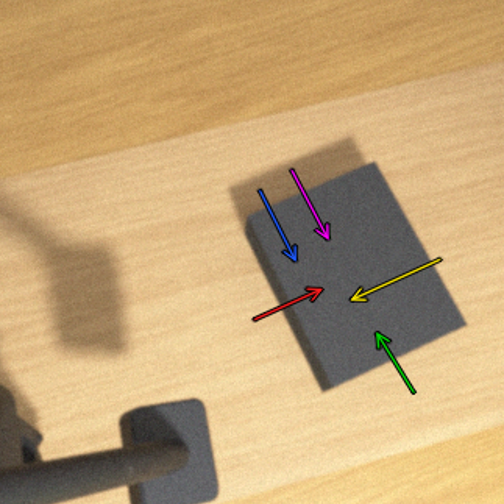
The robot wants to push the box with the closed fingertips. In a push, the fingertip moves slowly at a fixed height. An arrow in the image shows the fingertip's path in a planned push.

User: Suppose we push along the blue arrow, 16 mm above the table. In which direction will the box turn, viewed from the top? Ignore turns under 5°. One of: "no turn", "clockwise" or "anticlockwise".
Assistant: anticlockwise
